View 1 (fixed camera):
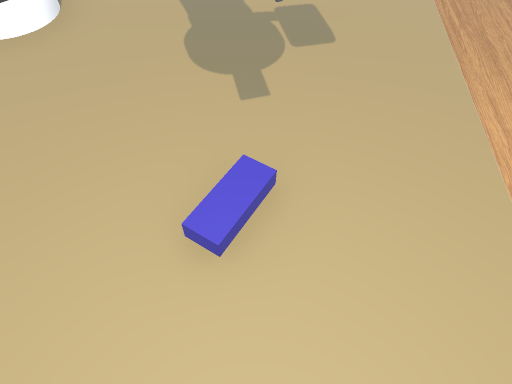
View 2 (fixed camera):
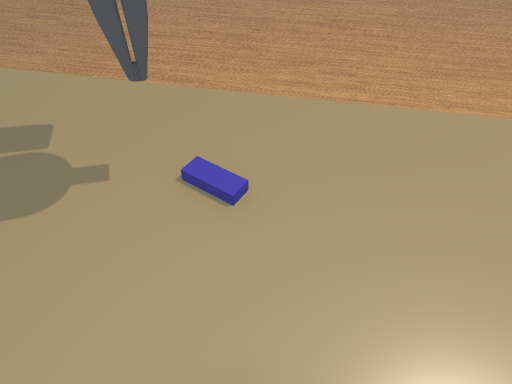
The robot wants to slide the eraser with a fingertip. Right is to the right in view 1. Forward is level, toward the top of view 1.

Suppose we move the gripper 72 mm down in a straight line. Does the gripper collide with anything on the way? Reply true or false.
false
